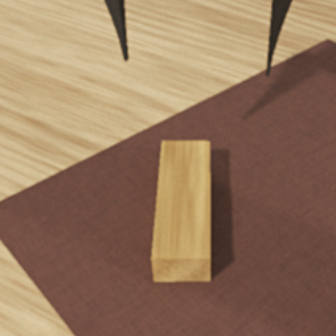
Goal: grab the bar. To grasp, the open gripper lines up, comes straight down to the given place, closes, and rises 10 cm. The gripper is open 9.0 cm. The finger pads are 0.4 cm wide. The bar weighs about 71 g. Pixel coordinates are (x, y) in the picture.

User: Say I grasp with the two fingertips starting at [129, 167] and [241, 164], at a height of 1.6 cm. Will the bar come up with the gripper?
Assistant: Yes.
